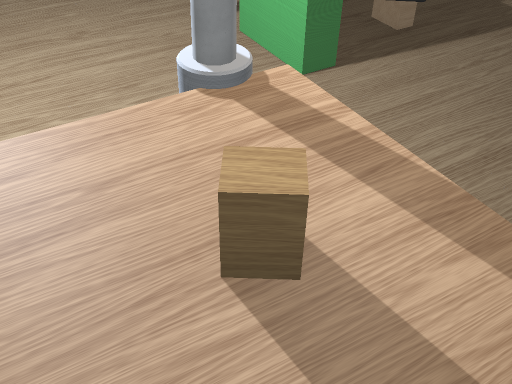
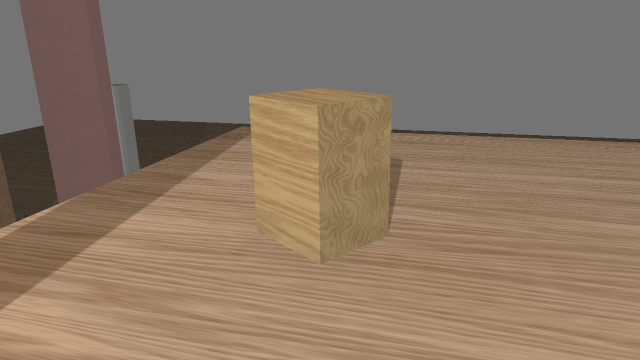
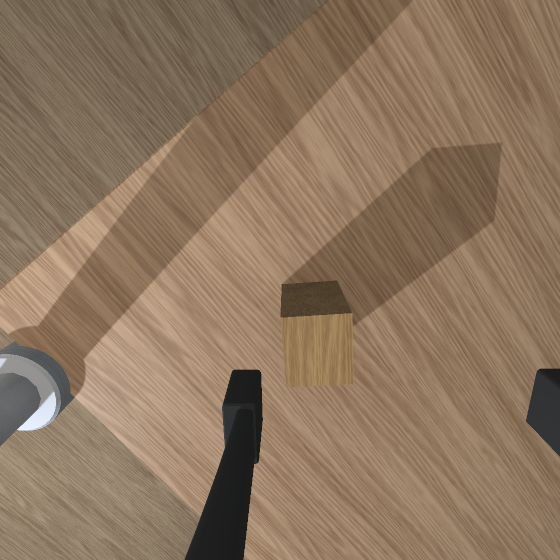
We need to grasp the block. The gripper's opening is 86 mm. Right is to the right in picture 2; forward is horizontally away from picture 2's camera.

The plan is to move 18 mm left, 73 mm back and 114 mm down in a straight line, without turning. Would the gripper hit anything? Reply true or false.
false
